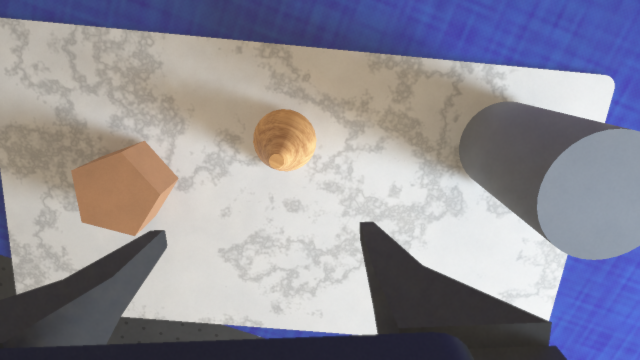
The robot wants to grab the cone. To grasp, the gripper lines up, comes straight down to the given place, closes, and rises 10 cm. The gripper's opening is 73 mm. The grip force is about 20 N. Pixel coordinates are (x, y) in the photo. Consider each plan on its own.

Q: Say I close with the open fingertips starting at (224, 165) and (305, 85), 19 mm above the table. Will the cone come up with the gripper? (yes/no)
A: no

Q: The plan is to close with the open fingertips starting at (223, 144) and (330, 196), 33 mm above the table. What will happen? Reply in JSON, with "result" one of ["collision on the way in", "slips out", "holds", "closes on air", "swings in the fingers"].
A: {"result": "slips out"}

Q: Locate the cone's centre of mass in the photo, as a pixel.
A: (282, 146)

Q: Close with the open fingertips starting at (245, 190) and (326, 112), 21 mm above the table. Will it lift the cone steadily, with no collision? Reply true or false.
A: true

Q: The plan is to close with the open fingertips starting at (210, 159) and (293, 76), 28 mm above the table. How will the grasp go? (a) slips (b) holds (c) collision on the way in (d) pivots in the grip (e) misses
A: e

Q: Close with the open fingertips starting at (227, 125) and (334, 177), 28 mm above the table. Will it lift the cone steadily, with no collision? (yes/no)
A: yes

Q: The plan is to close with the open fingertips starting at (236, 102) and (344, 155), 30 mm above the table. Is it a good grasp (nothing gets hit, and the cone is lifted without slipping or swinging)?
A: No

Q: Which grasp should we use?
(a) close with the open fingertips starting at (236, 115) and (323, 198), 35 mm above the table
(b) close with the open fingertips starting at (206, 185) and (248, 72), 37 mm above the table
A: (a)

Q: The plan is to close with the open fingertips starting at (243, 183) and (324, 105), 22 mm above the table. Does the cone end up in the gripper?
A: Yes

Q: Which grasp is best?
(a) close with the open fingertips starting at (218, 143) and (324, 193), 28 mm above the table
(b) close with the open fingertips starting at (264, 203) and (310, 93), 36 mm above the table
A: (b)
